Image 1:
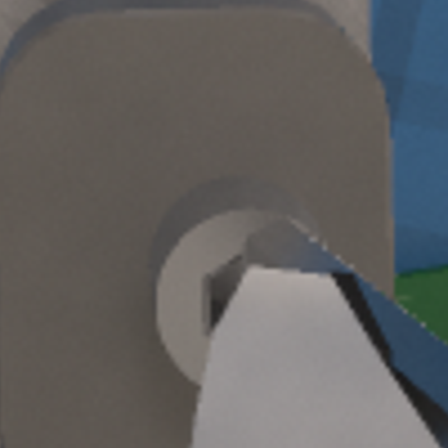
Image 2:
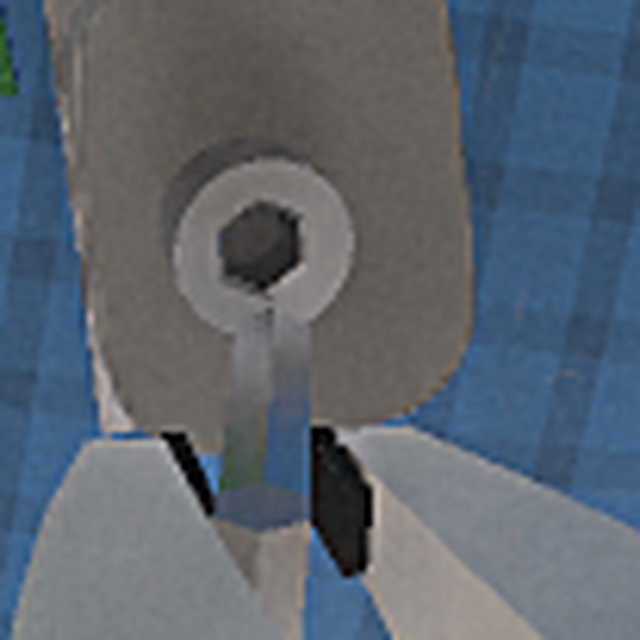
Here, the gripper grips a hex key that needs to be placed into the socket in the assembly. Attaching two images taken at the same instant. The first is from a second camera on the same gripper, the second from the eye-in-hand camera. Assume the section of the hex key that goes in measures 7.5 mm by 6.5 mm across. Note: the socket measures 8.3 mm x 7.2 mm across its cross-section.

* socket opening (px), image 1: (250, 304)
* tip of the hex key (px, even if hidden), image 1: (277, 259)
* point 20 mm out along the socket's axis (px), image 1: (282, 400)
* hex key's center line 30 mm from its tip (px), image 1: (440, 399)
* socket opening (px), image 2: (264, 249)
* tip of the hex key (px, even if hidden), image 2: (271, 342)
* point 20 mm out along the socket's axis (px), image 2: (316, 315)
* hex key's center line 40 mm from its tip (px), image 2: (258, 555)
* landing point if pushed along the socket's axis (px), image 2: (255, 318)
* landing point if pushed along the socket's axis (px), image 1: (266, 231)

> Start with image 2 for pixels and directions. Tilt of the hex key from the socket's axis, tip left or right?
right

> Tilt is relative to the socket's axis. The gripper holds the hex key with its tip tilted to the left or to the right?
The tip is tilted to the right.

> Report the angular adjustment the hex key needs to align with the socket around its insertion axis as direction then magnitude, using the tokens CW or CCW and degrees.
CCW 8

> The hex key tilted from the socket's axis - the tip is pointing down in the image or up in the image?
up

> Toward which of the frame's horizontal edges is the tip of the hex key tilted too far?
Toward the top edge

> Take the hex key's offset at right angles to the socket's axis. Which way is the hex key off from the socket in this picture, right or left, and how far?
Left, 0.6 mm

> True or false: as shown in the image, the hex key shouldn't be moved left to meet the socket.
True

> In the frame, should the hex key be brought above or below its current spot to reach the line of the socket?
Above

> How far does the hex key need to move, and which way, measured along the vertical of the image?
6.6 mm toward the top
